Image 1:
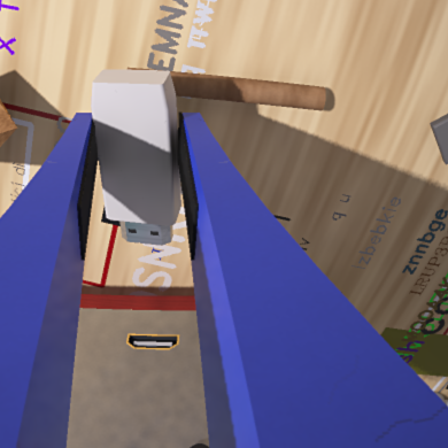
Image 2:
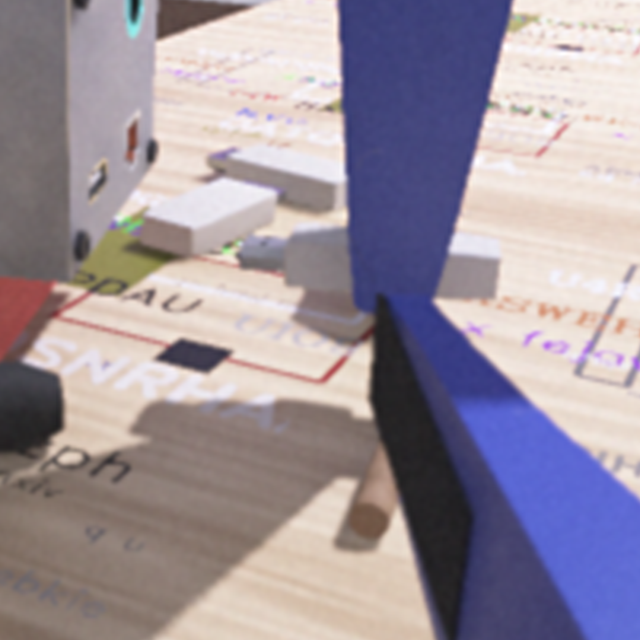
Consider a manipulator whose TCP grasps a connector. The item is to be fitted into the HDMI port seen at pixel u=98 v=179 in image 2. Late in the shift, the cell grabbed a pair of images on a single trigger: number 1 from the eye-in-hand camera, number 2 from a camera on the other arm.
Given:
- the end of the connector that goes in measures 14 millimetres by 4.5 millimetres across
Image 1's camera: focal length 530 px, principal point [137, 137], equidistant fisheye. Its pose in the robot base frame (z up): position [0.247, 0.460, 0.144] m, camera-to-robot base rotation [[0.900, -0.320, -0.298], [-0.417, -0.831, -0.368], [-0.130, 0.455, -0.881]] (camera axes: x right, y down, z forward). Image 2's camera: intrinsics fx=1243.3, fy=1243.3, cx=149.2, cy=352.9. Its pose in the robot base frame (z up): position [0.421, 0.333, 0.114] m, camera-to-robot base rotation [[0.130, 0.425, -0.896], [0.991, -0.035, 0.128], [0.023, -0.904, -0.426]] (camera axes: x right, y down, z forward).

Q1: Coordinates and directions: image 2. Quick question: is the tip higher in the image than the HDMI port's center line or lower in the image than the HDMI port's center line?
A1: lower
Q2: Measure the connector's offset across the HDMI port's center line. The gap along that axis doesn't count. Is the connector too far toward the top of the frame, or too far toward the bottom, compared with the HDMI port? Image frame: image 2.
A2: Too far toward the bottom
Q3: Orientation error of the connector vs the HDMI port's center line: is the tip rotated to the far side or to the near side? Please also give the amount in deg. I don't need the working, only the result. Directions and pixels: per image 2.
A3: far side, 2°
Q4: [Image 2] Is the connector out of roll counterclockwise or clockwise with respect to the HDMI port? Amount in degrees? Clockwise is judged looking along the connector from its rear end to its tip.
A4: clockwise, 8°
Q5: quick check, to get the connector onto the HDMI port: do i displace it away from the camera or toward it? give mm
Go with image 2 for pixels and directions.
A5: toward the camera, 4 mm
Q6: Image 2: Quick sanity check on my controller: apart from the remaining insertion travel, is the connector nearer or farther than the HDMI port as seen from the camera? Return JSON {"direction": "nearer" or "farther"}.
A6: {"direction": "farther"}
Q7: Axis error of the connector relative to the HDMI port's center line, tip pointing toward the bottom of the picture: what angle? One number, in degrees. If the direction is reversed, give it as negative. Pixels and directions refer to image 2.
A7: 1
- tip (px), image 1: [146, 239]
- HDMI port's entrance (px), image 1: [152, 341]
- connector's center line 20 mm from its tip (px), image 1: [141, 178]
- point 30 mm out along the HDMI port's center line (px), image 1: [142, 265]
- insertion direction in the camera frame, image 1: [0.10, 0.89, 0.44]
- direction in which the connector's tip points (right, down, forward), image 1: [0.08, 0.88, 0.47]
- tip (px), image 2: [244, 250]
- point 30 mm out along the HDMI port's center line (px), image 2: [251, 192]
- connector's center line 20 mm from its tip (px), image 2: [347, 258]
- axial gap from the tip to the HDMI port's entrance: 29 mm
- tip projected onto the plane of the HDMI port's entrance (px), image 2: [98, 236]
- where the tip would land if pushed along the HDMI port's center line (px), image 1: [155, 313]
